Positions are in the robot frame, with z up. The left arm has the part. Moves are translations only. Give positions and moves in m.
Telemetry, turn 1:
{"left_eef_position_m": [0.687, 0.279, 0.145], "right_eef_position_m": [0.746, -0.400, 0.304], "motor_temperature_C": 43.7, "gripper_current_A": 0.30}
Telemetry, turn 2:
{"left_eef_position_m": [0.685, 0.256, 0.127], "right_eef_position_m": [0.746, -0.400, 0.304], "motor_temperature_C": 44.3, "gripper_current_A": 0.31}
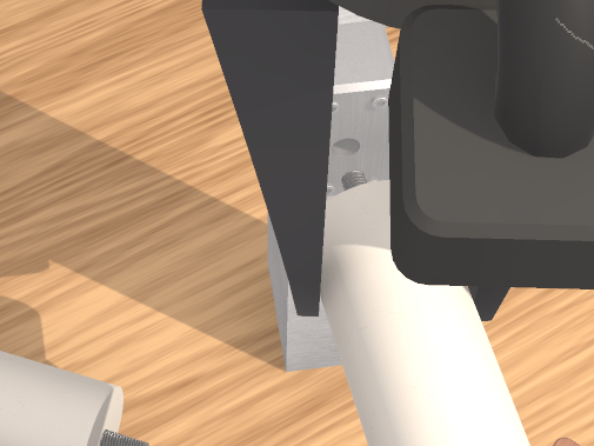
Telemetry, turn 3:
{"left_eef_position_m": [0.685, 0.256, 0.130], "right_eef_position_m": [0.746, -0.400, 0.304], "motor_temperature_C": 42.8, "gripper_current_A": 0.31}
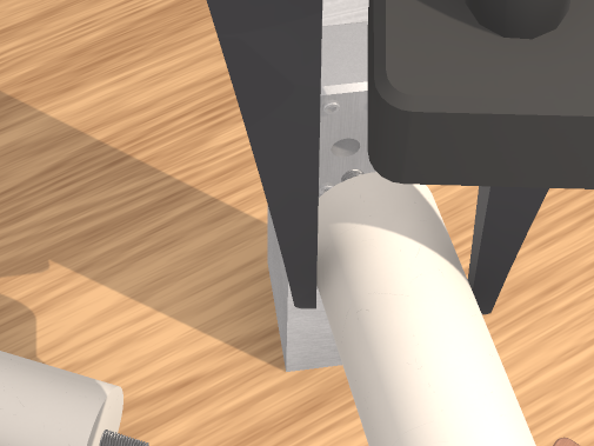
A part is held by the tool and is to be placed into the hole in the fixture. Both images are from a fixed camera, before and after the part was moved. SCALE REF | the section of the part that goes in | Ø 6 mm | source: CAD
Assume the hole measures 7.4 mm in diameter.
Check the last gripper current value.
0.31 A
